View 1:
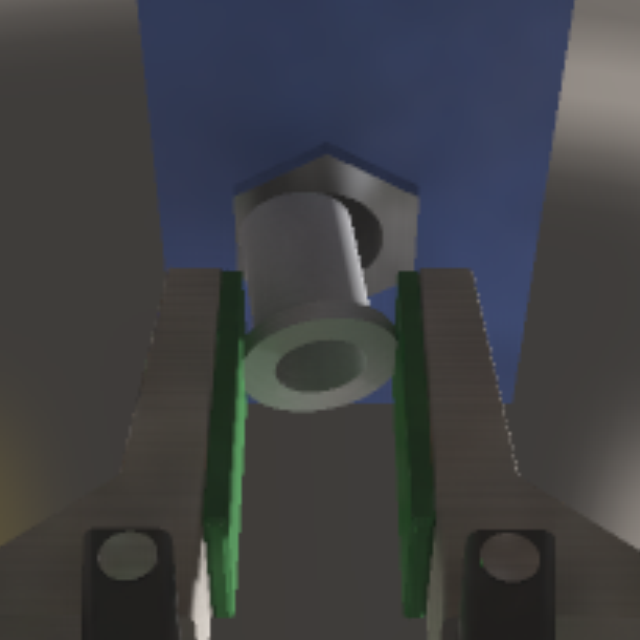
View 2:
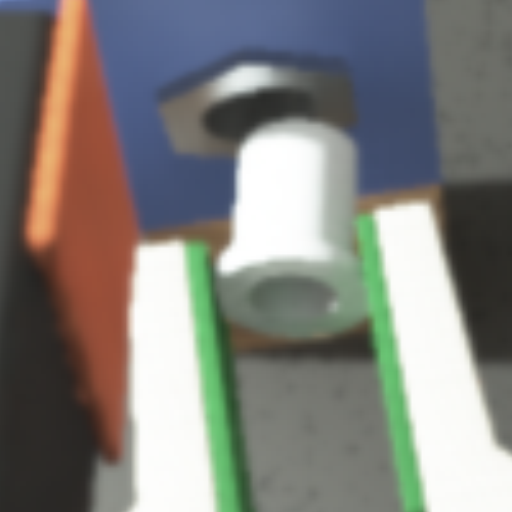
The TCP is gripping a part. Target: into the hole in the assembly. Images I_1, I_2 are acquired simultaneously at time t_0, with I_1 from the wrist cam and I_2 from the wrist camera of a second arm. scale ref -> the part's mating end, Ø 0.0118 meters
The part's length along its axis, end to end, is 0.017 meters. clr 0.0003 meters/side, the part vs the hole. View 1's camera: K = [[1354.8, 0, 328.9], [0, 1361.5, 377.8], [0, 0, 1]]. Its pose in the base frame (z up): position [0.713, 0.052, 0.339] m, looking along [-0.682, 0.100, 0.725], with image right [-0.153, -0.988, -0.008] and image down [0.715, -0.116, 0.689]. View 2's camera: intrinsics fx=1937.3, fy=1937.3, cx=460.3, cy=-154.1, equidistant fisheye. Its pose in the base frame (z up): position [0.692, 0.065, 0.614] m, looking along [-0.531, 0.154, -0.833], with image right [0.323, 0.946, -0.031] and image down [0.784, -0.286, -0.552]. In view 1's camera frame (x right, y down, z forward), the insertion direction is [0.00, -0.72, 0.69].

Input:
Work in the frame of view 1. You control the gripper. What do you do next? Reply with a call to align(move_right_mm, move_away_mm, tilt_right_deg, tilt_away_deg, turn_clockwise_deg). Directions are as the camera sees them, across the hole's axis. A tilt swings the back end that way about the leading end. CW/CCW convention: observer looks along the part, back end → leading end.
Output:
align(3.3, 3.9, -9, -10, 0)
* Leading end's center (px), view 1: (295, 230)
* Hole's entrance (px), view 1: (326, 238)
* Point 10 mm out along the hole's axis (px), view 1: (326, 302)
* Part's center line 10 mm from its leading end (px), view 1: (309, 306)
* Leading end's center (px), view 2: (300, 153)
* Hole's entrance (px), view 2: (260, 115)
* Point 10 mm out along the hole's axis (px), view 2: (273, 203)
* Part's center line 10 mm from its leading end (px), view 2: (296, 235)
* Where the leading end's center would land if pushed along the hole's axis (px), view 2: (296, 126)
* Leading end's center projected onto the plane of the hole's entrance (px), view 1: (295, 210)
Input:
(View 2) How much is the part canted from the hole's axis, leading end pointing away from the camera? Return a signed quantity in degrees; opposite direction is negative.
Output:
+10
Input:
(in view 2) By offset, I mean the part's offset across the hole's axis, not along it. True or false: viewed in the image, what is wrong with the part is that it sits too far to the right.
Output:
True
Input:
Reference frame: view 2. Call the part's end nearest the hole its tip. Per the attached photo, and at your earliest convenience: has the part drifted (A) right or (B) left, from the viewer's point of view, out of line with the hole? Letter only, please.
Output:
A
